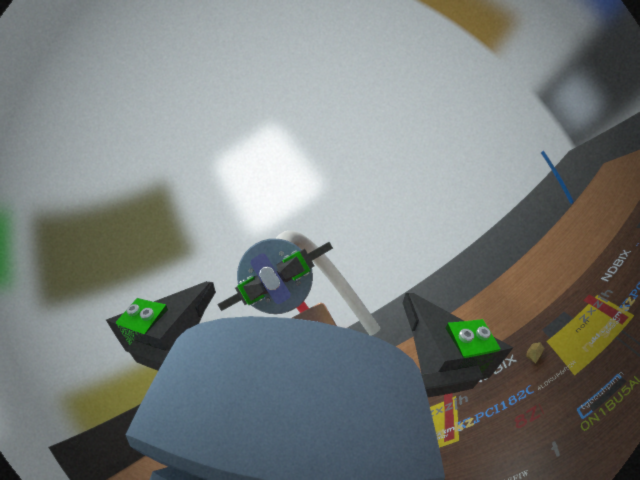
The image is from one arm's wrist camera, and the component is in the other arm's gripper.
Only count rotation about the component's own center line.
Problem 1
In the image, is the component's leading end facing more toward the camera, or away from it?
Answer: toward
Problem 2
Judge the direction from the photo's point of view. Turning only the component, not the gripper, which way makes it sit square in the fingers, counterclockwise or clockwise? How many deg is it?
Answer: clockwise, 3°
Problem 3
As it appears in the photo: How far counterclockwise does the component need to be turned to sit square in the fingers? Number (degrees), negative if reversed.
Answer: -3
